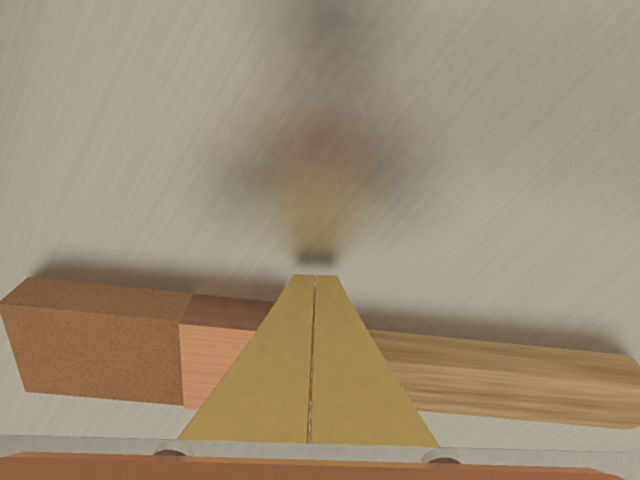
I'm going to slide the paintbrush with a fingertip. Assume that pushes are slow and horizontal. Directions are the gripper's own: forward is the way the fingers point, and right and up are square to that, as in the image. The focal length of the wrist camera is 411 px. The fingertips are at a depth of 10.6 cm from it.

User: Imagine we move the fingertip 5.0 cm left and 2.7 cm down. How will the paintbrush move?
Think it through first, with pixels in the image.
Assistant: The push goes from (315, 282) to (140, 355).
In the image, it goes mostly left.
The center of mass is at (306, 362).
The push's line passes above the center of mass.
Pushing left, above the center of mass, turns it counterclockwise.
Answer: It slides, and turns counterclockwise by about 10° (seen from above).

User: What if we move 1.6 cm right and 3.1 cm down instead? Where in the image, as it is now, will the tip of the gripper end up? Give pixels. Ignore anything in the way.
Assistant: (368, 371)

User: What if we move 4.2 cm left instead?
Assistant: (152, 277)
